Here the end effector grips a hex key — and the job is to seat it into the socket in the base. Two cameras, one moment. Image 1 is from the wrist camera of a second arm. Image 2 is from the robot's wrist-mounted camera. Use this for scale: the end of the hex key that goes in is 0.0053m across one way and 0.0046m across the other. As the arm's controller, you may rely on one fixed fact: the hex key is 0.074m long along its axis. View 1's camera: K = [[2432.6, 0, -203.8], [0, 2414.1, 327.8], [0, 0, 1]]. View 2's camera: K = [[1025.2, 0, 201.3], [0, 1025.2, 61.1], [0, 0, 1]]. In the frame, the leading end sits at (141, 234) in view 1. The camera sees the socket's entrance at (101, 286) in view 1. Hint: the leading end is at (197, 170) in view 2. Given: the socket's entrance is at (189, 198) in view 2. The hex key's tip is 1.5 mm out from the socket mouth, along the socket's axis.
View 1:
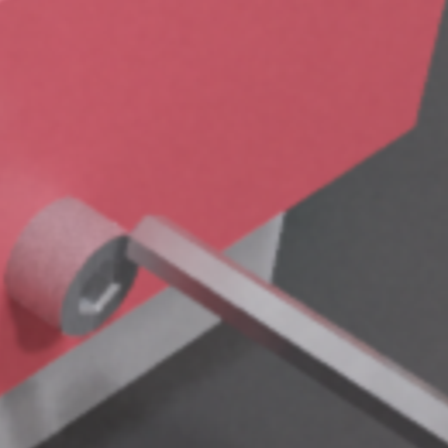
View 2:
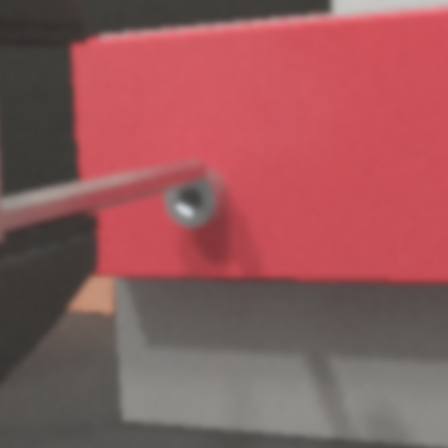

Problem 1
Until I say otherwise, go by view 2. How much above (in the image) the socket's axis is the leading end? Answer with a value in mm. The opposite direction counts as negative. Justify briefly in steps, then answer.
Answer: Leading end at (197, 170), socket at (189, 198)
Gap along the axis ≈ 1.5 mm
Pushed straight in, it lands at (200, 169)
Its miss has a component of 25.1 px toward the top of the picture
Scale that way ≈ 4.95 px/mm
Offset = 25.1 / 4.95 = 5.1 mm
So: 5.1
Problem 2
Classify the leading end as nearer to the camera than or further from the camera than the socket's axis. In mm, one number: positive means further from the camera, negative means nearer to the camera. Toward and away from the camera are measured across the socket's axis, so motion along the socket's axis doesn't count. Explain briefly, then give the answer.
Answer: View 2: leading end at (197, 170), socket at (189, 198)
View 1: leading end at (141, 234), socket at (101, 286)
Let g be the gap along the axis, d the offset away from view 2's camera, and s the offset downward in view 2
s ≈ -5.1 mm
In view 2 it looks -3.2 mm out along the axis: 0.44 g + 0.9 d + 0.02 s = -3.2
In view 1 it looks 0.3 mm out along the axis: 0.89 g - 0.23 d + 0.4 s = 0.3
Solving: g = 1.5 mm, d = -4.2 mm
So: -4.2
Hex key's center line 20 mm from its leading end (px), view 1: (309, 342)
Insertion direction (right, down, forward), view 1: [-0.67, -0.51, 0.54]
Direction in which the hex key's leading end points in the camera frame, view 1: [-0.67, -0.51, 0.54]
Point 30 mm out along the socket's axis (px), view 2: (117, 220)
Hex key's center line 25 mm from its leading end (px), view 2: (139, 184)
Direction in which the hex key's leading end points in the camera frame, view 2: [0.41, 0.00, 0.91]
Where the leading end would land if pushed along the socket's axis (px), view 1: (129, 226)
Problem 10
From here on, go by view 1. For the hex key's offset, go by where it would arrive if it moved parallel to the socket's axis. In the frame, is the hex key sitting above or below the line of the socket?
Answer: Above
